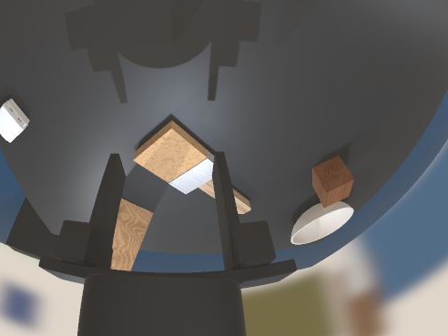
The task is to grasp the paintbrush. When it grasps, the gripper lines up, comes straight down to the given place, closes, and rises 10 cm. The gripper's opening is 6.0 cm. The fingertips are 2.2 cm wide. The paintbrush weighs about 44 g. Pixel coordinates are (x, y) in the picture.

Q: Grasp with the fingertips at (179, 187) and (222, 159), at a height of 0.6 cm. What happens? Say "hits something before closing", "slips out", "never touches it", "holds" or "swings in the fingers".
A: holds
